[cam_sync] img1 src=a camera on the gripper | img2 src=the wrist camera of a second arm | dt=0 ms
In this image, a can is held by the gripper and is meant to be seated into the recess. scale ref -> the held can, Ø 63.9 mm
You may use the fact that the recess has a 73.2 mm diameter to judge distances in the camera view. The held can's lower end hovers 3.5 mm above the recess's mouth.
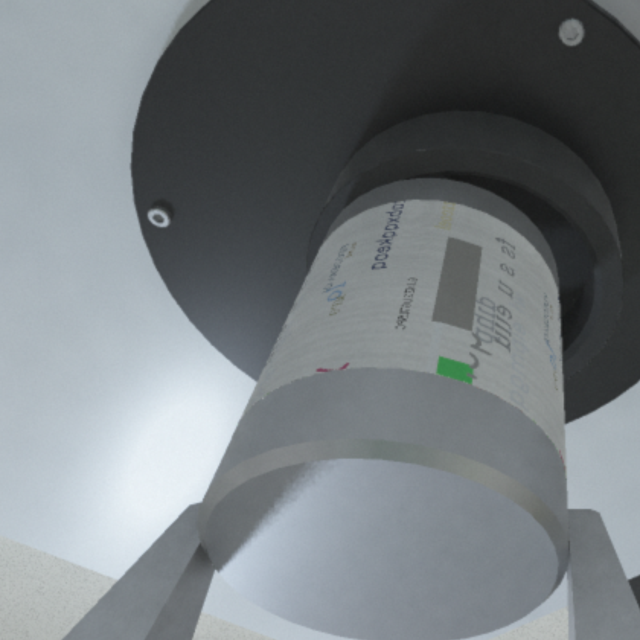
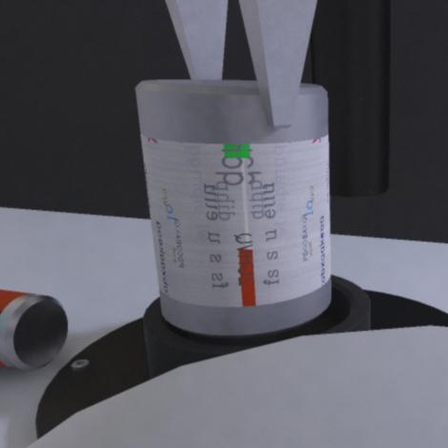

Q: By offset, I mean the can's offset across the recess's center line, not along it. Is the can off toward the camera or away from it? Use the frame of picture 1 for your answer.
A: toward
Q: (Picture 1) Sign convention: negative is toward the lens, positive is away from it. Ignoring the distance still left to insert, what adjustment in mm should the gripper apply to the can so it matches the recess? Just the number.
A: 6
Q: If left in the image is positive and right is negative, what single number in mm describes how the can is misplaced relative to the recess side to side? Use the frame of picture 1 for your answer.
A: +8 mm
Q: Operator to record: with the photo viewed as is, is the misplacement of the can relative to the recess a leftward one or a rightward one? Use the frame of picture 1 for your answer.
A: Leftward
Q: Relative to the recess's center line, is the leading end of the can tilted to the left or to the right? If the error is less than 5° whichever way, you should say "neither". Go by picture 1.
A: neither
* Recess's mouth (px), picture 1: (466, 296)
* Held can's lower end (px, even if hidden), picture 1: (441, 281)
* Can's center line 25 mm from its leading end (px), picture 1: (429, 342)
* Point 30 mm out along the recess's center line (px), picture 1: (456, 369)
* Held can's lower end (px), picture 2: (249, 304)
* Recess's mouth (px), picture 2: (262, 303)
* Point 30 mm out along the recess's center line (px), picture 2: (257, 233)
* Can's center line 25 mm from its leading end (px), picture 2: (245, 244)
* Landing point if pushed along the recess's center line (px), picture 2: (250, 312)
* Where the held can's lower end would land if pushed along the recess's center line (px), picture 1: (442, 274)
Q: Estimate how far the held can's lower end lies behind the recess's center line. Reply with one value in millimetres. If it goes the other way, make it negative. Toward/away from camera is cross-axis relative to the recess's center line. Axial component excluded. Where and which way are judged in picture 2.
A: -8
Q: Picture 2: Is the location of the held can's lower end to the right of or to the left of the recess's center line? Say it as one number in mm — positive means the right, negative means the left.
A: -5
